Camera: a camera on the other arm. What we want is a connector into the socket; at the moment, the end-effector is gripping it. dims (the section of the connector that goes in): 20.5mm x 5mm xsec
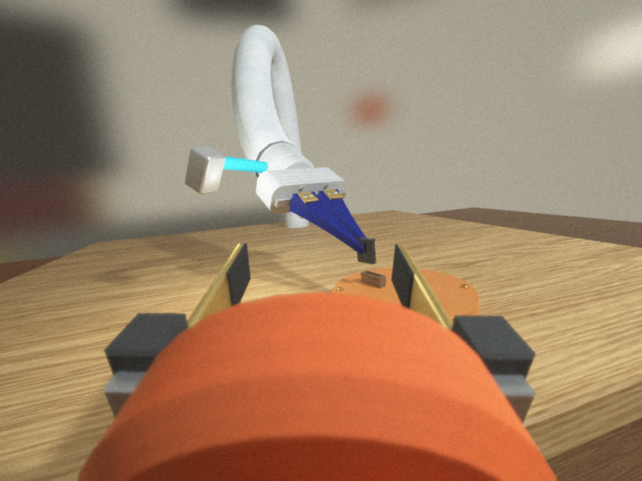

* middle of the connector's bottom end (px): (366, 262)
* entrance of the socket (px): (372, 273)
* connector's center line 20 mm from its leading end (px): (365, 242)
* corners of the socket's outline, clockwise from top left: (363, 272), (367, 271), (383, 275), (379, 277)
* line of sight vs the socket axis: 71 degrees
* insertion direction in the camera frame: [0.07, 0.98, 0.21]
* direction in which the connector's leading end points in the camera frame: [0.10, 0.98, 0.16]
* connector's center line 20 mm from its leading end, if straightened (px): (366, 242)
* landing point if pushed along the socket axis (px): (367, 273)
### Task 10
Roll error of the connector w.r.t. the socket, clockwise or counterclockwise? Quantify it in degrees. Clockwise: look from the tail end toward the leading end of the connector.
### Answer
0 degrees
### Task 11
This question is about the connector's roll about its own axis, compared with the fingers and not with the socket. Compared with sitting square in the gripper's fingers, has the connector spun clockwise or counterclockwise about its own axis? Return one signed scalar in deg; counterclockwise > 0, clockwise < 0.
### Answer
0
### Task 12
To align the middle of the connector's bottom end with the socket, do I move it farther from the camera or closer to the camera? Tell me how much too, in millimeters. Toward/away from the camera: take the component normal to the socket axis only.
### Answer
Unclear from this view: probably between 2 mm closer and 11 mm farther. I'd look again from closer, or from another side.
